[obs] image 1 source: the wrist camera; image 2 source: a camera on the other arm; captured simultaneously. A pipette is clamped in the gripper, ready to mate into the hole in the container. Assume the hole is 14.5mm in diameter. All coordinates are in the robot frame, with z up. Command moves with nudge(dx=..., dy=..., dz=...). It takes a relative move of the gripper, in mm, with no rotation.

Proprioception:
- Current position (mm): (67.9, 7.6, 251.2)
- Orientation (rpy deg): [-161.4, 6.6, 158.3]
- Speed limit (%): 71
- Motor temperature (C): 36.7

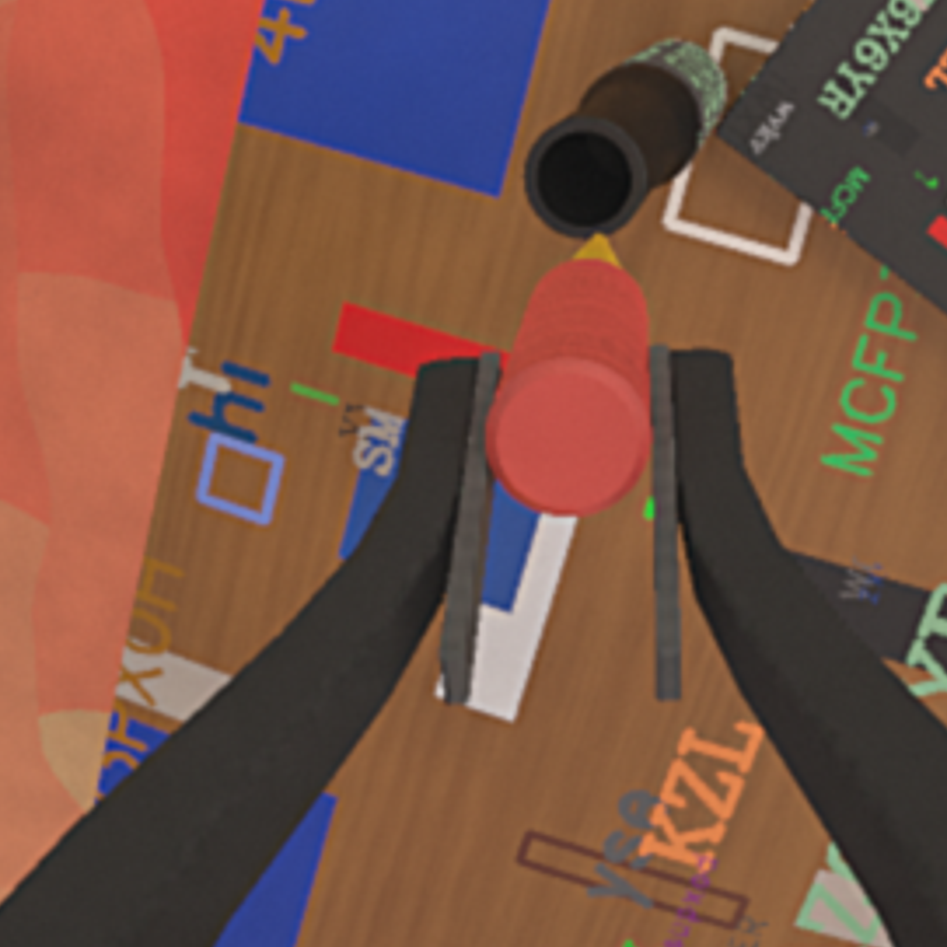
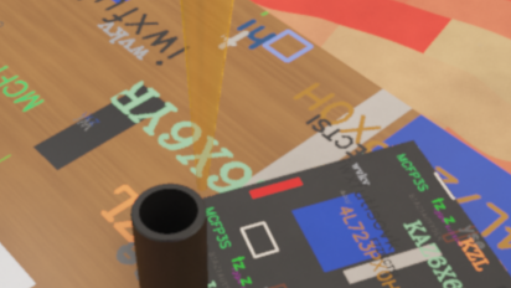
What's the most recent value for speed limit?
71%

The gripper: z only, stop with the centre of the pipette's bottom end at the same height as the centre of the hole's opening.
nudge(dx=0.0, dy=0.0, dz=-9.9)
